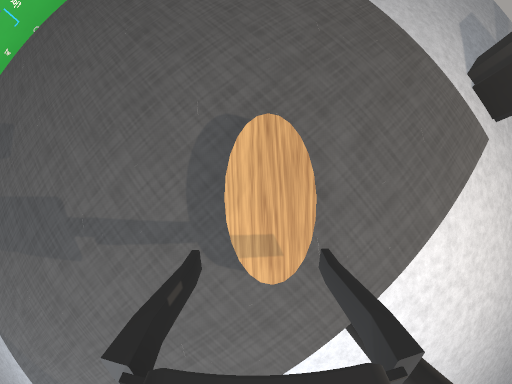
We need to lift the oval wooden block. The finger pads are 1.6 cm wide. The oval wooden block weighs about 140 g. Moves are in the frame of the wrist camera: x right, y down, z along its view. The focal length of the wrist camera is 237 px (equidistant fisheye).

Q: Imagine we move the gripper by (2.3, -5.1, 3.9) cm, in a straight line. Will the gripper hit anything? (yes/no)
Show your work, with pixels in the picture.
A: Path of the gripper's tip: (260, 260) to (287, 188)
Height above the table: 5.2 cm to 1.7 cm
After 4.6 cm, a finger hits the oval wooden block at (225, 212).
Answer: yes
